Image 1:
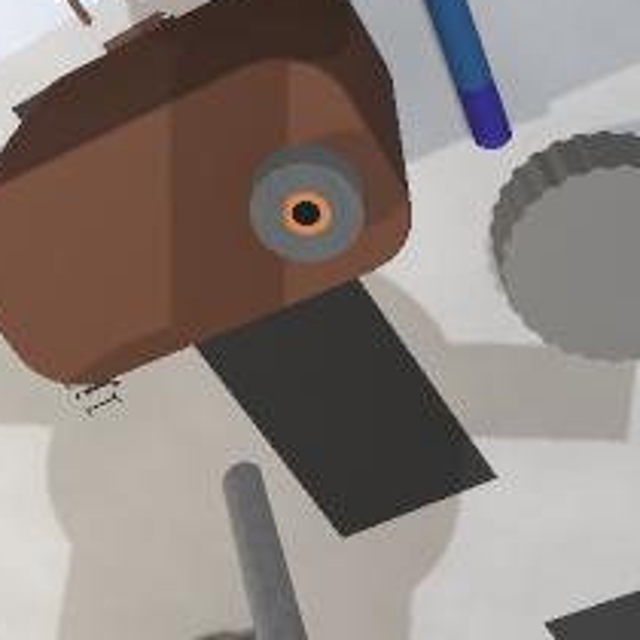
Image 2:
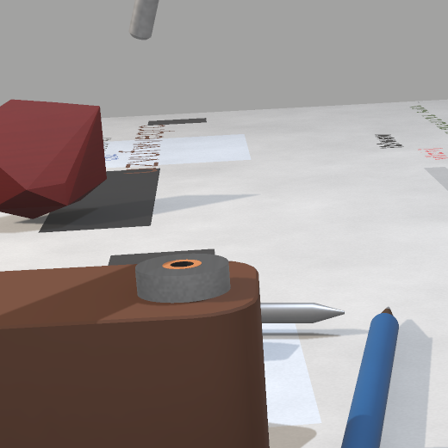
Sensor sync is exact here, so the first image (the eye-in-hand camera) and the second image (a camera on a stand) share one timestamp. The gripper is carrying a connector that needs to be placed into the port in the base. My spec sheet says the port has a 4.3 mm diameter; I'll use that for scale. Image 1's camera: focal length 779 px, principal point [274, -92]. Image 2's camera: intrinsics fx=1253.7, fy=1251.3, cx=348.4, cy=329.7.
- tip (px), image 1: [240, 473]
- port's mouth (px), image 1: [306, 213]
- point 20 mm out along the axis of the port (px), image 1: [300, 316]
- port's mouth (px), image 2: [182, 264]
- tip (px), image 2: [139, 37]
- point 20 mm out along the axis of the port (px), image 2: [173, 155]
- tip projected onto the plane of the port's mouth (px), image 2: [158, 262]
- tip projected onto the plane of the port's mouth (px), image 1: [271, 211]

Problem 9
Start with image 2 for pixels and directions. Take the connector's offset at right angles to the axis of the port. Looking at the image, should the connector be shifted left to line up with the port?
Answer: No

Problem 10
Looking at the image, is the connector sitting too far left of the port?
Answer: Yes

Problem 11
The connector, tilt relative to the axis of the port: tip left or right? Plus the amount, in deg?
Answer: 16° left

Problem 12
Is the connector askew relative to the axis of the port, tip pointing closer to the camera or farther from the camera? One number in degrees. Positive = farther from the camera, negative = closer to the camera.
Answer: 12

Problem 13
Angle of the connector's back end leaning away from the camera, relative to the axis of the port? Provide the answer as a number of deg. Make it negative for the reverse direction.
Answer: -12

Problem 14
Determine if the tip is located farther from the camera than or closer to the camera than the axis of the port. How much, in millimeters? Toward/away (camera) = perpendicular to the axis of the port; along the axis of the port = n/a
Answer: 3.0 mm farther

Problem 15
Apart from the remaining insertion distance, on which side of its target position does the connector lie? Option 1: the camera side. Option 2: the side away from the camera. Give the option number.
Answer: 2
